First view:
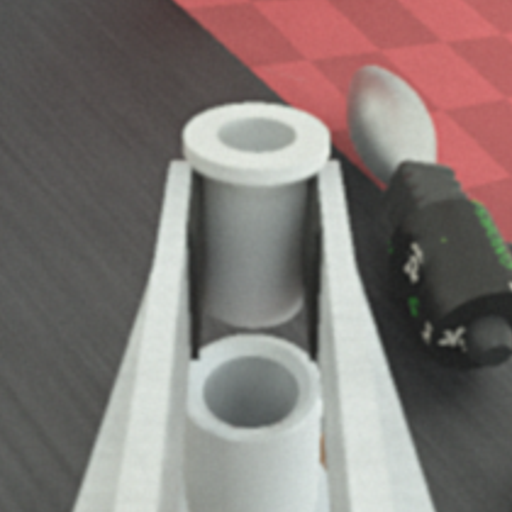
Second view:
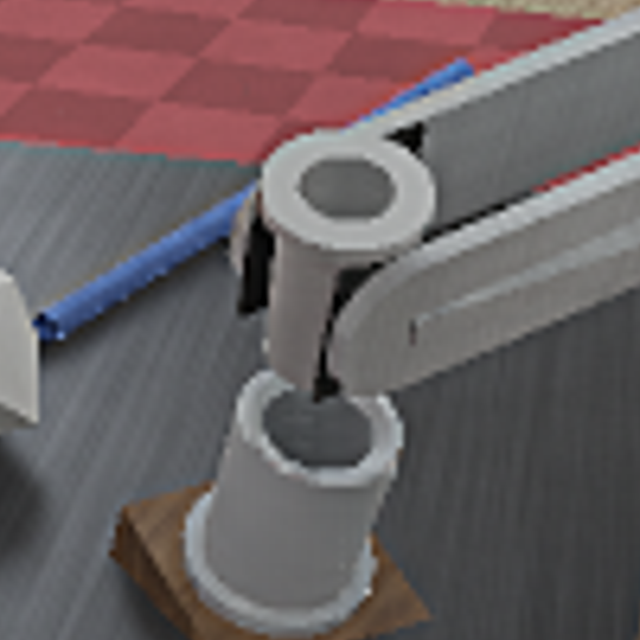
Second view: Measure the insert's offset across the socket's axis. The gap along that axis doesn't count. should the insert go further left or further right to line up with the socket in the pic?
further right

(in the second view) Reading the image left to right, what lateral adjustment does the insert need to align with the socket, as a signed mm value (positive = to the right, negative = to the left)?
+2 mm

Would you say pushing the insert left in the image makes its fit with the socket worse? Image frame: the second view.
Yes

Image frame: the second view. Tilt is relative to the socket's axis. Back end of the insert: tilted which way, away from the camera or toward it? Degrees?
Toward the camera, 5.2°

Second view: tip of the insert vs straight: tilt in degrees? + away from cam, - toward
+5.2°

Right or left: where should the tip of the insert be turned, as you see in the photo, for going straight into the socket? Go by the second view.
left

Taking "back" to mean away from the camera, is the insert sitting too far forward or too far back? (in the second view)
too far forward

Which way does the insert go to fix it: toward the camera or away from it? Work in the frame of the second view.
Away from the camera, 2 mm.
